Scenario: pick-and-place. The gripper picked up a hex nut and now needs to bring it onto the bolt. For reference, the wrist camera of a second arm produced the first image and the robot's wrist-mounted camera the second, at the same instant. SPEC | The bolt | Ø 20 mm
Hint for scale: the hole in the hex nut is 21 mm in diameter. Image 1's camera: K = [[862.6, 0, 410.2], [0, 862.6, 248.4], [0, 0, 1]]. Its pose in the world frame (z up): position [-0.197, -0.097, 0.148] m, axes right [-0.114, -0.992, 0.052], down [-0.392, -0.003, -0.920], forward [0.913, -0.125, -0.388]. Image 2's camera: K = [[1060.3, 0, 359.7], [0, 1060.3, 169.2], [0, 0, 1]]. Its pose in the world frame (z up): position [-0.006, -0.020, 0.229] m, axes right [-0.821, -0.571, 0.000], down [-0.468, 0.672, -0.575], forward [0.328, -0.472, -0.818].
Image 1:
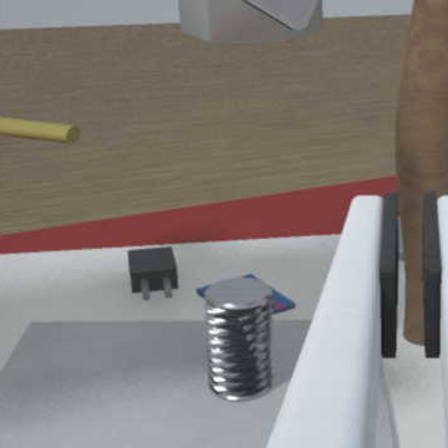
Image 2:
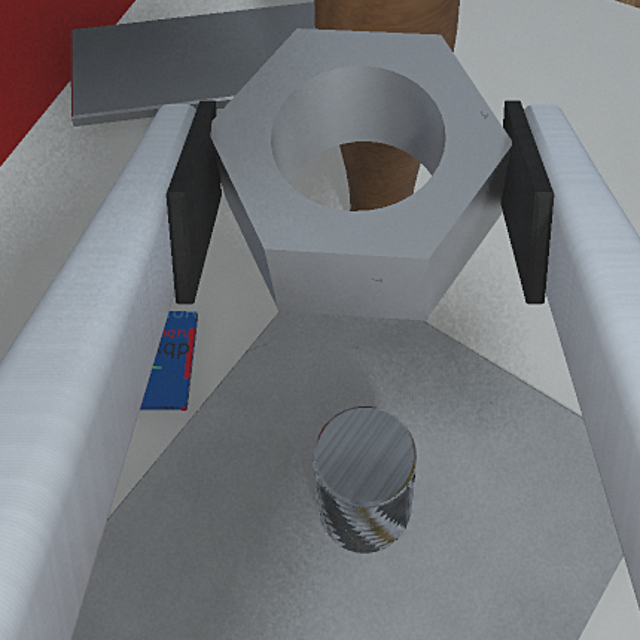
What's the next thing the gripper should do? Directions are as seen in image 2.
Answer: Tilt the hex nut's top 3.0 deg to the far side, pivoting on its bottom. Shift the hex nut 1 mm right and 7 mm to the near side. Then guide it straight on.
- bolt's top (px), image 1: x=238, y=290
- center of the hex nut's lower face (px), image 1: x=253, y=31
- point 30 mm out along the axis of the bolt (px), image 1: x=235, y=193
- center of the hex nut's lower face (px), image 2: x=362, y=206
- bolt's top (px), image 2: x=365, y=453
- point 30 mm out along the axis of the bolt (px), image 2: x=365, y=388
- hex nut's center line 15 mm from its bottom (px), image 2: x=358, y=144
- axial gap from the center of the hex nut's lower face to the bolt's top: 74 mm
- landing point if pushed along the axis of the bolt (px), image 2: x=361, y=418
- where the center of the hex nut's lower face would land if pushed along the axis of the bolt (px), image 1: x=257, y=284

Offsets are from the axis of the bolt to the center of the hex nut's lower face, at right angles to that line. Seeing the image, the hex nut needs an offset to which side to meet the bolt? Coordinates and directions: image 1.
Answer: The left

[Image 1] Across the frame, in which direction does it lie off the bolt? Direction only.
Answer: right
